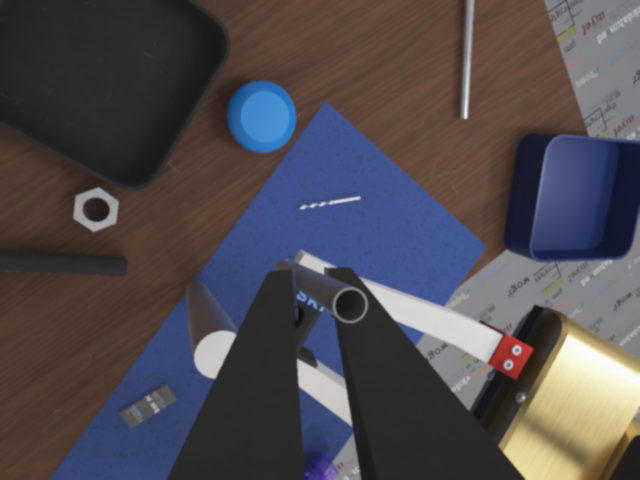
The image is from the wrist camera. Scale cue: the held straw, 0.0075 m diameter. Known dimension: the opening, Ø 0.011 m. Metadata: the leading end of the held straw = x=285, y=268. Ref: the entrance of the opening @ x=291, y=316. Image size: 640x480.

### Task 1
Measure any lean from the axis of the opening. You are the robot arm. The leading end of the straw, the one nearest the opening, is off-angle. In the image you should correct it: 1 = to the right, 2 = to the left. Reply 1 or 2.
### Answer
1
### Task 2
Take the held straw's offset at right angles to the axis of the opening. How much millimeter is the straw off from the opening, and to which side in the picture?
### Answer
3 mm to the left
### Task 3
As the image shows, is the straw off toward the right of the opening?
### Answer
No
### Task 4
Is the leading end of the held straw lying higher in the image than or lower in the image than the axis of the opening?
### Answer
higher
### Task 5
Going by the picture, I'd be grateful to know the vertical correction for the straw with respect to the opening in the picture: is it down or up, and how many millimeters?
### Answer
Down, 22 mm
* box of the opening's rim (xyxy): [278, 303, 304, 329]
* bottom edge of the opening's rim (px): x=291, y=329
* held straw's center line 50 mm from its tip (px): x=311, y=283
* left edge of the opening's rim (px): x=278, y=316
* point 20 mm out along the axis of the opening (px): x=292, y=326
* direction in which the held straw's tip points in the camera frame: [-0.22, -0.03, 0.98]
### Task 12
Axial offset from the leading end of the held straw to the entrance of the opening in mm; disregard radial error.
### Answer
Hard to tell when looking along the axis: probably 1 to 23 mm. A look from the side would settle it.
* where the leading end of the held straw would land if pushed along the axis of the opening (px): x=285, y=264
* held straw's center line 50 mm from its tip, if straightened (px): x=284, y=284
